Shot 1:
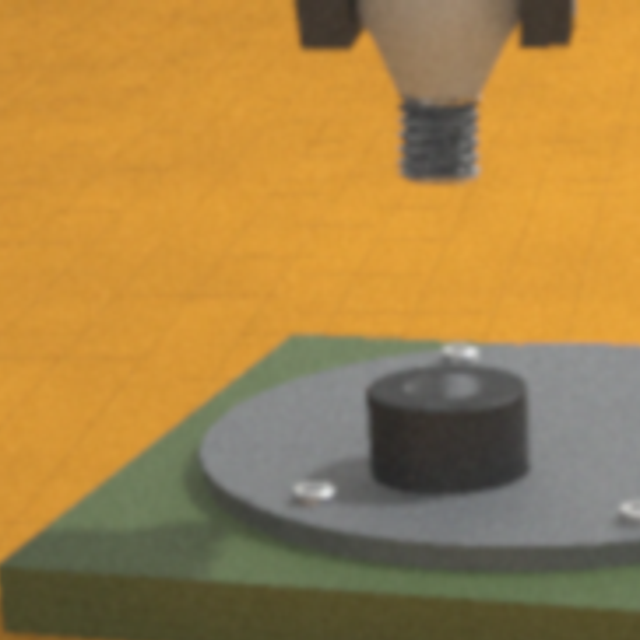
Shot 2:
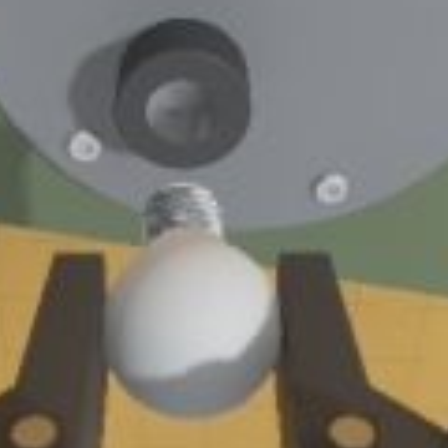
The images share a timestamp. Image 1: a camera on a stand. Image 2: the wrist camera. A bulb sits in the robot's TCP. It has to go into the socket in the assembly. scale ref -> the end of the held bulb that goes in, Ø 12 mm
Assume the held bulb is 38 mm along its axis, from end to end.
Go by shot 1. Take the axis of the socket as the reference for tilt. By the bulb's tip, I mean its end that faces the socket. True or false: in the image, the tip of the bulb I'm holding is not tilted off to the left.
False
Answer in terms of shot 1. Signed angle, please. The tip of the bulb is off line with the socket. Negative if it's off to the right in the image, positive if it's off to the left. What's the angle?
3°
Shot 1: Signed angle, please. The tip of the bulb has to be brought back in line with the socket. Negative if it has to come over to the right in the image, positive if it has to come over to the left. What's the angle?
-3°
